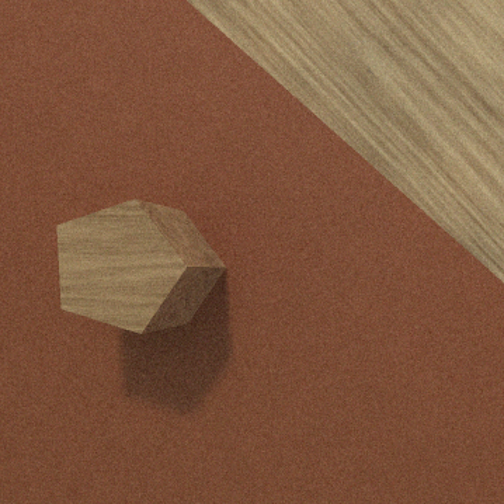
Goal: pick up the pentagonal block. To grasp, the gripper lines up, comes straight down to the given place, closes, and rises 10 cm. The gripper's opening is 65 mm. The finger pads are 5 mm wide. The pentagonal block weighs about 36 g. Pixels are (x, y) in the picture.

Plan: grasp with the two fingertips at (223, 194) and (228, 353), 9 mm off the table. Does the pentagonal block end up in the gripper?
No
